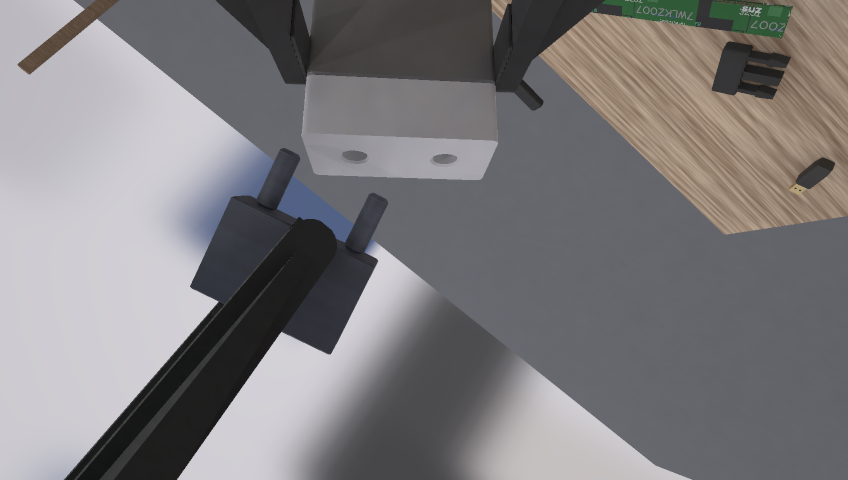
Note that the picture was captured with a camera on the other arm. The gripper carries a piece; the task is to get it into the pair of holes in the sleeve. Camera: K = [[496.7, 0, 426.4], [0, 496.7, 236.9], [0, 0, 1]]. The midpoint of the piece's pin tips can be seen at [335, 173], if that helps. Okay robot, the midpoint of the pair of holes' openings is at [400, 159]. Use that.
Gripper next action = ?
Swing the piece's rear end 24° right and 26° towards the camera, pivoting on its leading end. Move the piece 13.4 mm right and 5.7 mm away from the camera. Then push it straight in.

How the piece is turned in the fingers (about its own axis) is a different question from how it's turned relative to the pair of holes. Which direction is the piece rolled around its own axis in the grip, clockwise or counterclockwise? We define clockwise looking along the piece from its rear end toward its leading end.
counterclockwise
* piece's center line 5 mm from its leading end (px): [325, 195]
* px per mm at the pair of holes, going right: 4.5
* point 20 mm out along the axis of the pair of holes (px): [398, 245]
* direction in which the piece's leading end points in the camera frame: [0.45, -0.89, -0.09]
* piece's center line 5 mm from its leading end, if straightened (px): [334, 196]
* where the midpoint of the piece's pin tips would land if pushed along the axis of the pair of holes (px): [337, 143]
